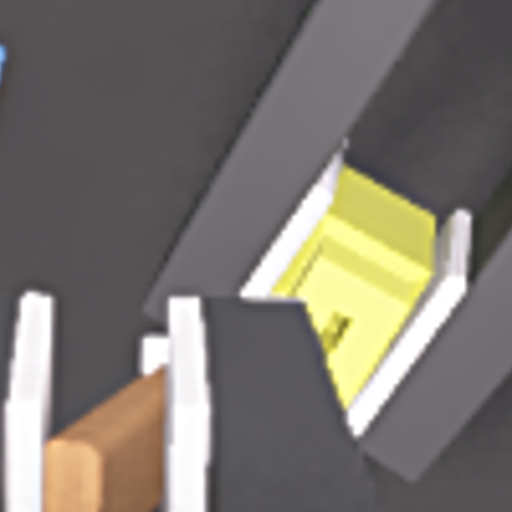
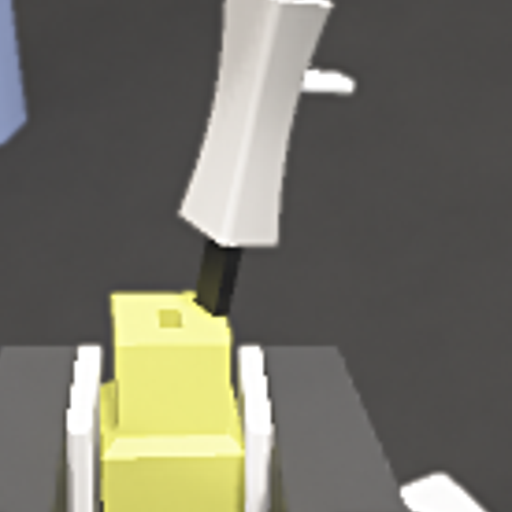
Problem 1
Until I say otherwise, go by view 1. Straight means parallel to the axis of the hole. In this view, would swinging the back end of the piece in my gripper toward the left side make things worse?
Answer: Yes
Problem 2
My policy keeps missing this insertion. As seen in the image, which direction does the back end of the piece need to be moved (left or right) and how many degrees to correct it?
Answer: Right, 10 degrees
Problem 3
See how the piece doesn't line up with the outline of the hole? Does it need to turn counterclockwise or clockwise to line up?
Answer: clockwise
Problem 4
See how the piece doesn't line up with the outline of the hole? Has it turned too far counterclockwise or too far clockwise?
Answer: counterclockwise
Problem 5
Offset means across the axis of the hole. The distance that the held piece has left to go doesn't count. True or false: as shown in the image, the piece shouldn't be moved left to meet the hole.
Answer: True
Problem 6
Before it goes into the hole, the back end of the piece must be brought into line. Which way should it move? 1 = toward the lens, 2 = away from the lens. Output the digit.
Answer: 2
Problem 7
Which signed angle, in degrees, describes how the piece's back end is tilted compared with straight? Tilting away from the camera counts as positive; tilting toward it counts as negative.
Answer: -4°
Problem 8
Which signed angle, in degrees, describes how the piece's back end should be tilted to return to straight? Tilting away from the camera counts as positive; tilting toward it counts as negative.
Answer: +4°
